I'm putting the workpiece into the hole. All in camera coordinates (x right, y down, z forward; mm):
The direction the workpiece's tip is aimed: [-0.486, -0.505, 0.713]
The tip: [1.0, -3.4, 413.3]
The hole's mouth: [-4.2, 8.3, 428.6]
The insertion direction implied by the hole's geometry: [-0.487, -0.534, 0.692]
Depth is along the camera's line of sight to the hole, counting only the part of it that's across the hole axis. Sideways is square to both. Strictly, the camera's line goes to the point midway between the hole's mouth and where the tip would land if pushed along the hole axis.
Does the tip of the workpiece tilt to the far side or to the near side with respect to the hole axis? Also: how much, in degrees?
Far side, 2°
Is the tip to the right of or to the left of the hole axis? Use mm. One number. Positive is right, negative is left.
12
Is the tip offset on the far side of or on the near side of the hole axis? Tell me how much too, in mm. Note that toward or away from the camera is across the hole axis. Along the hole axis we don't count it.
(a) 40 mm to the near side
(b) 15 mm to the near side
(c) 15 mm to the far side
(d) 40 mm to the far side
b
